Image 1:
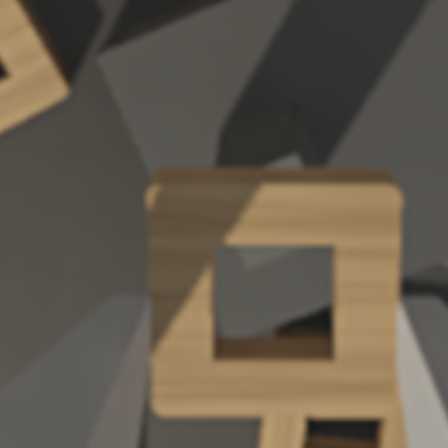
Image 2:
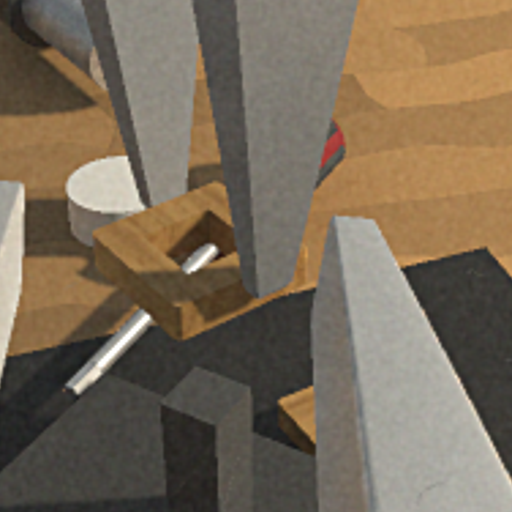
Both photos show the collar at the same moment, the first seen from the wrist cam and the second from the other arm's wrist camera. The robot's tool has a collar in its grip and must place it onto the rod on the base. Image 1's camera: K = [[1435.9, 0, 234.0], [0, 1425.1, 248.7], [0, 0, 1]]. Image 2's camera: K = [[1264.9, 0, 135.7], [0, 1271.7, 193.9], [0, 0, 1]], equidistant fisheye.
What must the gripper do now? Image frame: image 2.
Twist the collar 23° counterclockwise, as seen from its tail end. Then guide it straight on.
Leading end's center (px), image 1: (273, 281)
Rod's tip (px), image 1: (271, 212)
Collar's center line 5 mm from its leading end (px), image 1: (273, 296)
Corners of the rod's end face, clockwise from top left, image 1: (210, 188), (296, 154), (332, 236), (247, 269)
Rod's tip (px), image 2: (205, 395)
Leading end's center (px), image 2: (199, 274)
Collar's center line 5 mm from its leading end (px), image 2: (198, 251)
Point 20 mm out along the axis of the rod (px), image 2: (202, 310)
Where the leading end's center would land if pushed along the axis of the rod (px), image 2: (205, 394)
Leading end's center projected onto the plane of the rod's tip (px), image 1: (274, 213)
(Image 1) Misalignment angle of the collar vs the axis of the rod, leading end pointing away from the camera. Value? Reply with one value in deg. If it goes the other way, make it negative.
0
